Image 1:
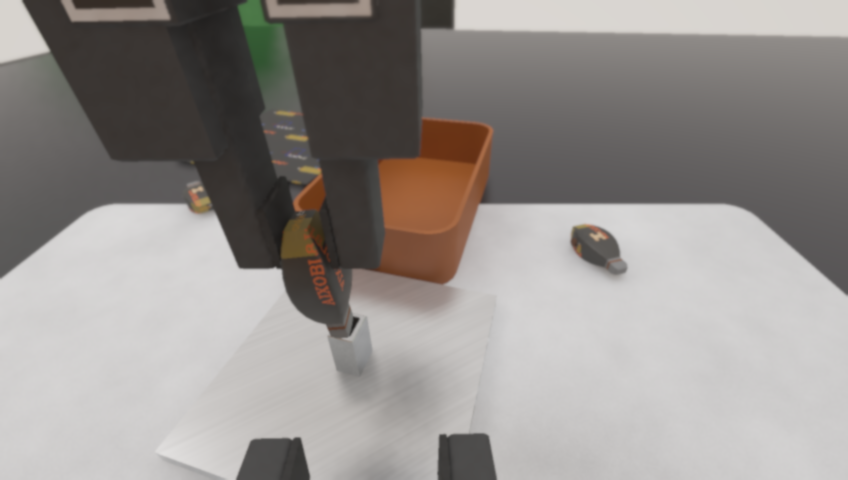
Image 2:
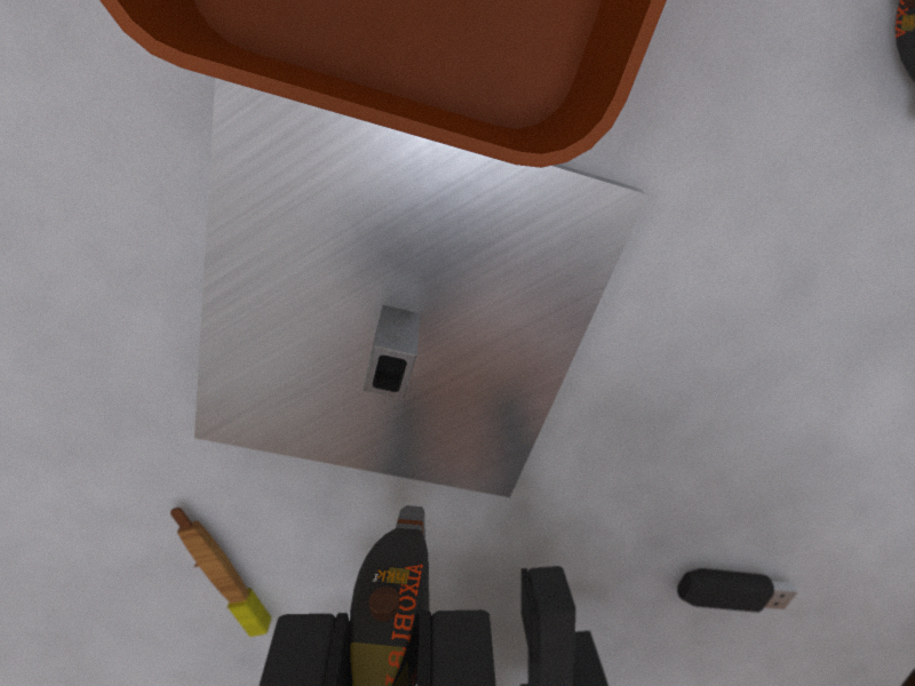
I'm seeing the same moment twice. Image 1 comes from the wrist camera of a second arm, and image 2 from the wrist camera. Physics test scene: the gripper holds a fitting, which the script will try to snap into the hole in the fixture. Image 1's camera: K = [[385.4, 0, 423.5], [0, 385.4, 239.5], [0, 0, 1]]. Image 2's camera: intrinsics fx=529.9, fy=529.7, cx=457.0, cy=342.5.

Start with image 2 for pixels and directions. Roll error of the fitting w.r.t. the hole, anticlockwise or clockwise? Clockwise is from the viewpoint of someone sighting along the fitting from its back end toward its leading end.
Anticlockwise
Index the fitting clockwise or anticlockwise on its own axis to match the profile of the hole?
Clockwise
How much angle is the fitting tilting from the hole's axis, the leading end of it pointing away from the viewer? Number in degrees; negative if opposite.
1
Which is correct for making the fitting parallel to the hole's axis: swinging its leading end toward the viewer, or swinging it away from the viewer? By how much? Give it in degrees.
1° toward
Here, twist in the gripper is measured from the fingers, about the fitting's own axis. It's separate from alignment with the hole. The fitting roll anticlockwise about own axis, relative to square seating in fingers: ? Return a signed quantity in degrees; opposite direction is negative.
0
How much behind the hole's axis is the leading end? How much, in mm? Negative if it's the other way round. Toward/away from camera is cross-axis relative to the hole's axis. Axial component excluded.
21.7
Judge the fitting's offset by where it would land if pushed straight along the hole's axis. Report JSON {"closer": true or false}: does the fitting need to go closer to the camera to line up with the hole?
{"closer": true}
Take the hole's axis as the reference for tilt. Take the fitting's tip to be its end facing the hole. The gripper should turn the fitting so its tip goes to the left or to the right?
So the tip goes to the left.
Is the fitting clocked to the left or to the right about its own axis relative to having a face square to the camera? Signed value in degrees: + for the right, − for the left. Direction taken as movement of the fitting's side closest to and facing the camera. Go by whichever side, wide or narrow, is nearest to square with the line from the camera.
-10
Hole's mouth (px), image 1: (347, 325)
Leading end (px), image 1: (344, 330)
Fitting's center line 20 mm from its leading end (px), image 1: (325, 282)
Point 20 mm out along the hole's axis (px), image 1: (339, 289)
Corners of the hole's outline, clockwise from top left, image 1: (345, 314), (360, 317), (349, 337), (333, 333)
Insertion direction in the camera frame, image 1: [0.02, 0.79, 0.61]
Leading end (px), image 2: (414, 516)
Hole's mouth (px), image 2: (389, 373)
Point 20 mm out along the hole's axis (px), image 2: (381, 424)
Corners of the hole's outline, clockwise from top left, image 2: (380, 354), (407, 360), (398, 392), (371, 386)
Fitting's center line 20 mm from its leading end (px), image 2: (397, 592)
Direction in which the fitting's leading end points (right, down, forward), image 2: [0.09, -0.46, 0.88]
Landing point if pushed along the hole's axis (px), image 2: (418, 444)
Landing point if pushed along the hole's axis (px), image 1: (354, 376)
